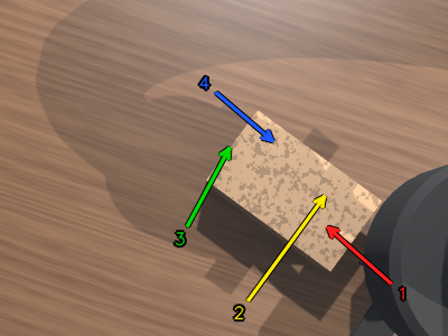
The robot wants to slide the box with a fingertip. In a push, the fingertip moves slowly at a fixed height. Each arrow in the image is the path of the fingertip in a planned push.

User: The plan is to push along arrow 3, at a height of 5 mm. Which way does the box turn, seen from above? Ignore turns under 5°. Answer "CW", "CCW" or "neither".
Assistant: CW
